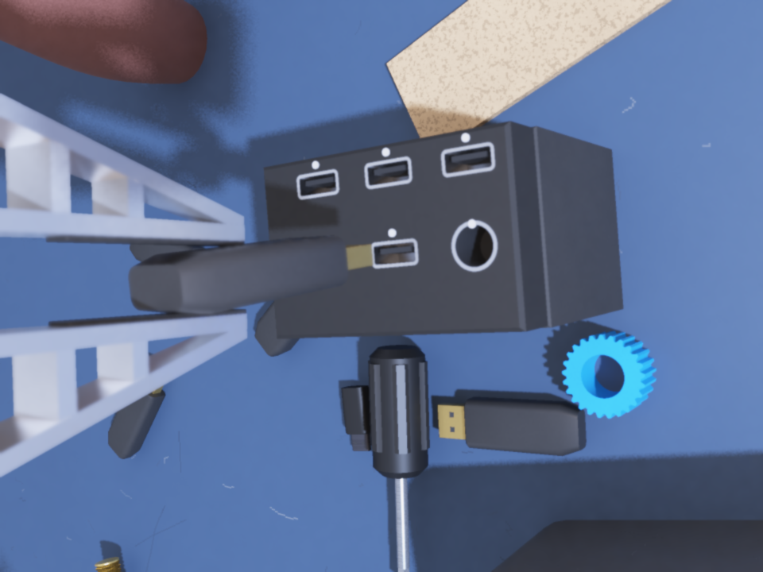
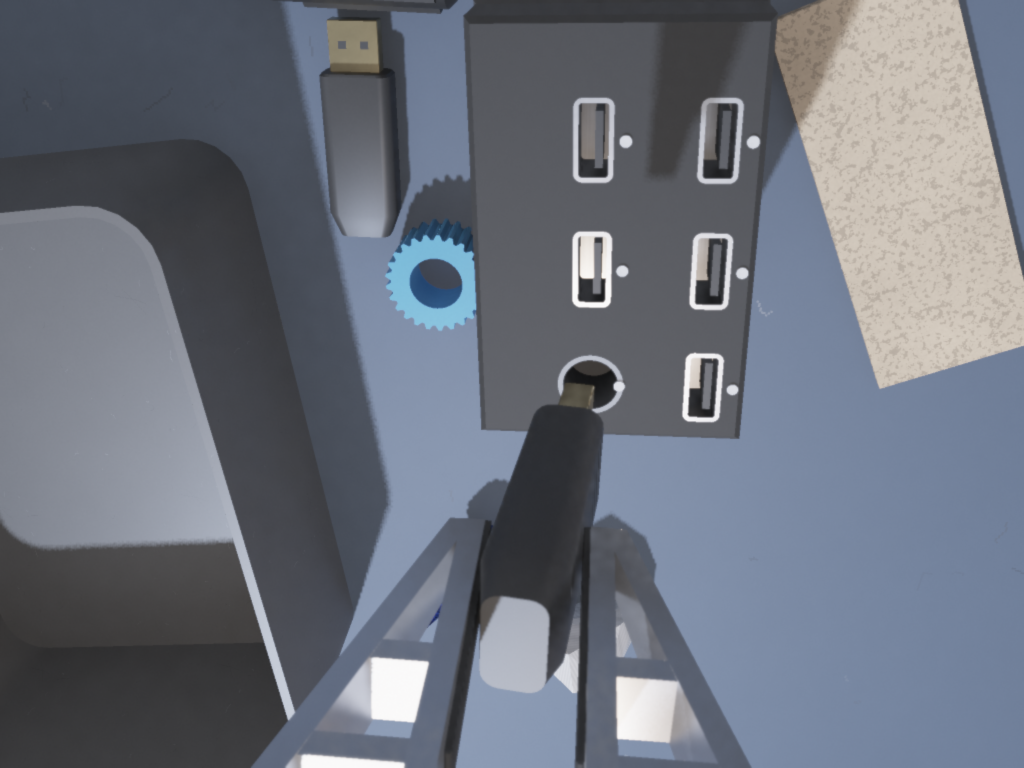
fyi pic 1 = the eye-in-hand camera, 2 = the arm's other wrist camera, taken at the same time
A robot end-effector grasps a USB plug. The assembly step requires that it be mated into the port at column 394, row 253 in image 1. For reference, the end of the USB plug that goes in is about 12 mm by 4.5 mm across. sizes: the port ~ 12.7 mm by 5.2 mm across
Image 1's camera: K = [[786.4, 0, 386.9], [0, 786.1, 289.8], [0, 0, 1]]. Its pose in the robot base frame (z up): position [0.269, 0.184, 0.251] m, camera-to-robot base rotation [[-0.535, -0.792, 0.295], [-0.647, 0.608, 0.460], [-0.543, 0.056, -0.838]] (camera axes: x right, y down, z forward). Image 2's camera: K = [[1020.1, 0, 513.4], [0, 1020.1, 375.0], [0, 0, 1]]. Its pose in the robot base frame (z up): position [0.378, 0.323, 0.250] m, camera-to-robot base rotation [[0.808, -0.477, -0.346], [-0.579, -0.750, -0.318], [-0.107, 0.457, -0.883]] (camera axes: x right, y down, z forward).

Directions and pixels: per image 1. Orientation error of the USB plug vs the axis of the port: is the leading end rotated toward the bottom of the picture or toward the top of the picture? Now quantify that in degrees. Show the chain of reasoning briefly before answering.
Leading end at (350, 255)
50 mm back along its center line: (166, 286)
If it were straight, that would be at (169, 261)
The difference has a component of 24.8 px toward the bottom of the picture
At about 6.18 px/mm, that's 24.8 / 6.18 = 4.0 mm
Its rear end leans asin(4.0 / 50) = 5° that way, so its leading end points toward the top of the picture
So: 5° up
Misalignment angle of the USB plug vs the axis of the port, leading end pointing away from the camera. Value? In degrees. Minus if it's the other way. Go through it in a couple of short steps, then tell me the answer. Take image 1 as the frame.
Leading end at (350, 255)
50 mm back along its center line: (166, 286)
If it were straight, that would be at (169, 261)
The difference has a component of 5.0 px further from the camera
At about 4.25 px/mm, that's 5.0 / 4.25 = 1.2 mm
Its rear end leans asin(1.2 / 50) = 1° that way, so its leading end points nearer to the camera
So: -1
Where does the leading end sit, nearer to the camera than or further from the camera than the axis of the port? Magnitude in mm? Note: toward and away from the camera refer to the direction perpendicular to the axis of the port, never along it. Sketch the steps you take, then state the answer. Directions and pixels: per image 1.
Image 1: leading end at (350, 255), port at (394, 253)
Image 2: leading end at (577, 418), port at (591, 269)
Let g be the gap along the axis, d the offset away from image 1's camera, and s the offset downward in image 1
s ≈ 0.1 mm
In image 1 it looks 9.4 mm out along the axis: 0.54 g + 0.84 d = 9.4
In image 2 it looks 22.7 mm out along the axis: 0.37 g - 0.93 d + 0.03 s = 22.7
Solving: g = 34.2 mm, d = -10.8 mm
So: 10.8 mm nearer
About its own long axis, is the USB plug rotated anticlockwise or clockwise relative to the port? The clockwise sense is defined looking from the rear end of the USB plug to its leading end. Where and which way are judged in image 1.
clockwise
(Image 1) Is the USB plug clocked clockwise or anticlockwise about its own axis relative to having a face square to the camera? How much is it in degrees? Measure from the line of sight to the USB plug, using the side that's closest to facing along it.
6° clockwise
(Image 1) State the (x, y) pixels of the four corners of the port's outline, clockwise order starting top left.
(373, 245), (414, 241), (415, 261), (374, 265)
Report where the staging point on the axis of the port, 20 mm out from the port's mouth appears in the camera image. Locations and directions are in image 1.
(349, 255)
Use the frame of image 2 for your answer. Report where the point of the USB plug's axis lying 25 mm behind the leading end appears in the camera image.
(552, 507)
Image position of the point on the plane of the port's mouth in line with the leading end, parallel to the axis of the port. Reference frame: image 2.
(587, 325)
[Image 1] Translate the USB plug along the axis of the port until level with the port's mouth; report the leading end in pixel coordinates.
(430, 253)
